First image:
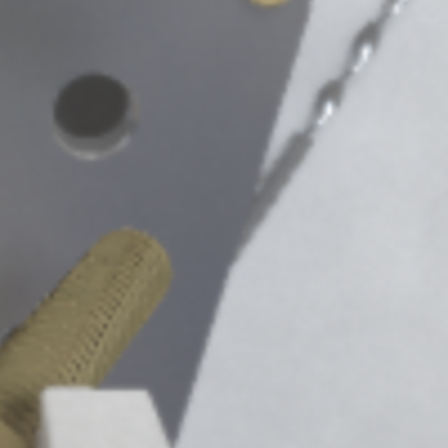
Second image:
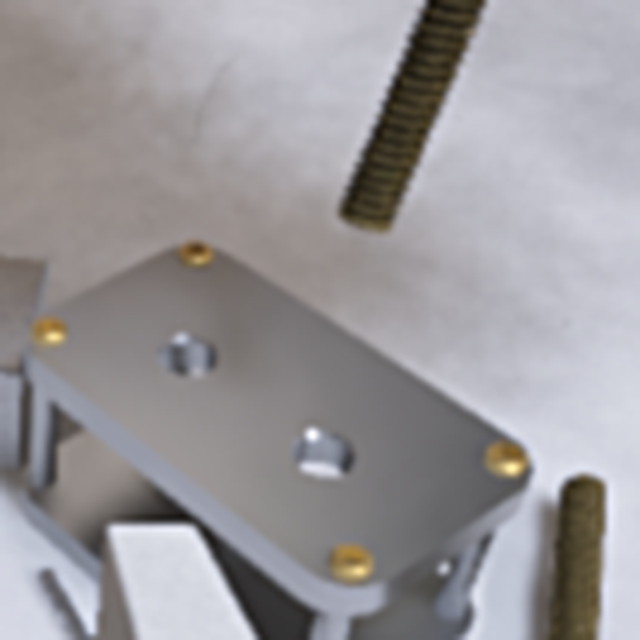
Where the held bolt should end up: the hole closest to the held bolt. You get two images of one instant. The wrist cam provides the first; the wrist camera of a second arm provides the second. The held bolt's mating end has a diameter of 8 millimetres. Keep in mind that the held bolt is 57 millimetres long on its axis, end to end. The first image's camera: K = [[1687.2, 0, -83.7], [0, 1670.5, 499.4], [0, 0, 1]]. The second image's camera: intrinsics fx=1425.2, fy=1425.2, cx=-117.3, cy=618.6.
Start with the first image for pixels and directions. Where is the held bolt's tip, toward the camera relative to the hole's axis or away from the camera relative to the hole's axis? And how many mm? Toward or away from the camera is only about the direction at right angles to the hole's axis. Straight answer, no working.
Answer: away, 2.3 mm
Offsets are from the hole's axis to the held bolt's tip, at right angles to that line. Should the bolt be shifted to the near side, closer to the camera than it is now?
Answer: Yes
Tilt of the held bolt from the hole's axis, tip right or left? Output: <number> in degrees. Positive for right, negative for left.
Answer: 19
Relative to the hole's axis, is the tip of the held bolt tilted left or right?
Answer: right
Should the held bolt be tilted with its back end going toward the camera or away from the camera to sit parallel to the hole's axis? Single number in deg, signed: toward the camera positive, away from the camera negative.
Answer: -9
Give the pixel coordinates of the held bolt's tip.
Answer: (129, 269)
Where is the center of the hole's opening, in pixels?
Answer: (93, 115)
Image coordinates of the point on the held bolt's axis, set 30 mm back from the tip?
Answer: (28, 393)
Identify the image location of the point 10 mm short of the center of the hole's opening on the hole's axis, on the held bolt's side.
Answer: (102, 141)
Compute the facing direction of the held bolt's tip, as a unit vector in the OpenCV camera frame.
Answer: [0.36, -0.43, 0.83]
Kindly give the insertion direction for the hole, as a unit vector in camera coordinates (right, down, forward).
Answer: [0.00, -0.48, 0.88]
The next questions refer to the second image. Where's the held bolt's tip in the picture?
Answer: (363, 221)
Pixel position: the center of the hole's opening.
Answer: (324, 453)
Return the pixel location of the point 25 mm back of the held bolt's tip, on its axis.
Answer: (443, 29)
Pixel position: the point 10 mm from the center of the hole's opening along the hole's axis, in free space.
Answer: (336, 404)
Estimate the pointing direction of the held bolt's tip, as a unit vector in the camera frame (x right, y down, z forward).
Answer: [-0.21, 0.79, 0.57]
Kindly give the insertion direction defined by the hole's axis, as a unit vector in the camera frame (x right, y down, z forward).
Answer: [0.06, 0.64, 0.76]
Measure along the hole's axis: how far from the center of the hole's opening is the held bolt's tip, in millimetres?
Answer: 40.8 mm
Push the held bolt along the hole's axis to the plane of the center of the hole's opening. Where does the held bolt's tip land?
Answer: (310, 445)
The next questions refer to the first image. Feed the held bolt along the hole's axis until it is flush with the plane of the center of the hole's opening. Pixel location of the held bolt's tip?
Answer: (90, 137)
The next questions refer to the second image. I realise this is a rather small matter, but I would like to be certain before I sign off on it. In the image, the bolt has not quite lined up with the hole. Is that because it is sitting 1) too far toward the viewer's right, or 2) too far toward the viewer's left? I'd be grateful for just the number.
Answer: 2
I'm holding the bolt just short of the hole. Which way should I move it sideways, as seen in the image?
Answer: Right.
